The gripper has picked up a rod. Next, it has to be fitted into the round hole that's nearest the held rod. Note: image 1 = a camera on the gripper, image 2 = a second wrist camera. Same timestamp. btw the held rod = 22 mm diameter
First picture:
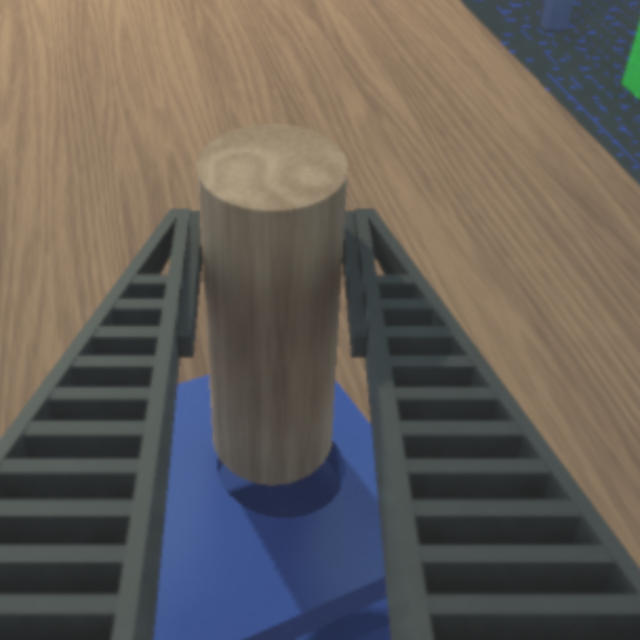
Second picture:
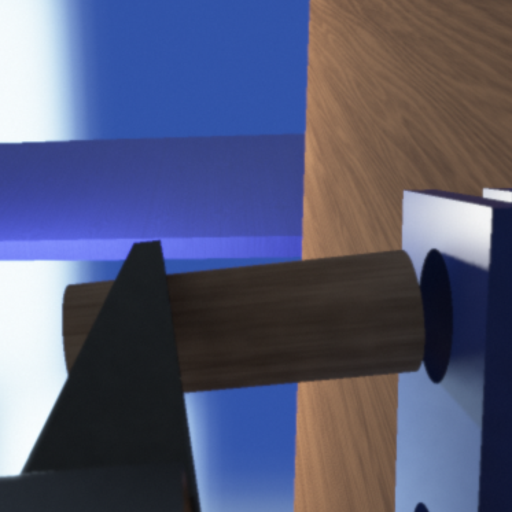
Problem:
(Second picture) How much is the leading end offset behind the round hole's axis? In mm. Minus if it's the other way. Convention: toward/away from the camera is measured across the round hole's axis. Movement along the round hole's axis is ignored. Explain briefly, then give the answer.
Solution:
The second picture: leading end at (407, 310), round hole at (433, 315)
The first picture: leading end at (272, 434), round hole at (281, 464)
Let g be the gap along the axis, d the offset away from the second picture's camera, and s the offset downward in the second picture
s ≈ -1.0 mm
In the second picture it looks 4.4 mm out along the axis: 0.97 g + 0.24 d = 4.4
In the first picture it looks -2.2 mm across the axis (right is positive): -0.69 d - 0.72 s = -2.2
Solving: g = 3.5 mm, d = 4.2 mm
Answer: +4.2
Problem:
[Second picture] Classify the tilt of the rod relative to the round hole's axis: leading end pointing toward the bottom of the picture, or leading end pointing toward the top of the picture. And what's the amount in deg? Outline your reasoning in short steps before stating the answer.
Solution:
Leading end at (407, 310)
50 mm back along its center line: (132, 337)
If it were straight, that would be at (131, 313)
The difference has a component of 24.5 px toward the bottom of the picture
At about 5.42 px/mm, that's 24.5 / 5.42 = 4.5 mm
Its rear end leans asin(4.5 / 50) = 5° that way, so its leading end points toward the top of the picture
Answer: 5° up
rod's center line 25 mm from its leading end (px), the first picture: (272, 338)
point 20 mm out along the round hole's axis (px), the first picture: (289, 385)
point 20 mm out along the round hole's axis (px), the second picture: (317, 317)
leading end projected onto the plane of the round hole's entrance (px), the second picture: (427, 310)
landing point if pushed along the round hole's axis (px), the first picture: (271, 447)
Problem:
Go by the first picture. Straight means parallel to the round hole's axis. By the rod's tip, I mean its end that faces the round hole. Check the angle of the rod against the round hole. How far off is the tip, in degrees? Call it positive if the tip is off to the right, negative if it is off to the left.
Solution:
+4°
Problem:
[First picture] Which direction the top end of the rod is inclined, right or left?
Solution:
It is inclined to the left.
